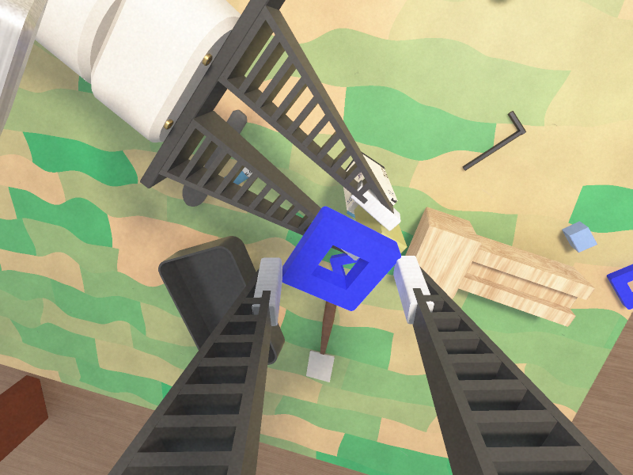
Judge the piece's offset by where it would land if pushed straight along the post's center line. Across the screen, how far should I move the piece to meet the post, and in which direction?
21.3 mm to the right

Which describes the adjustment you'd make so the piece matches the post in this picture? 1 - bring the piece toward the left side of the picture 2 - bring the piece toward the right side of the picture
2

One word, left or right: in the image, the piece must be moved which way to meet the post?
right

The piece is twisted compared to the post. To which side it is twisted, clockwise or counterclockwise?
Counterclockwise

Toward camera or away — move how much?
21.5 mm away from the camera.

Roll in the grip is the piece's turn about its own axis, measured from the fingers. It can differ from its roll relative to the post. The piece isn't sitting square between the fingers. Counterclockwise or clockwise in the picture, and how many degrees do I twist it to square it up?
Counterclockwise, 31°

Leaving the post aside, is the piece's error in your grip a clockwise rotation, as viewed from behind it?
Yes

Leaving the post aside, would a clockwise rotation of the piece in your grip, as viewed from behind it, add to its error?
Yes
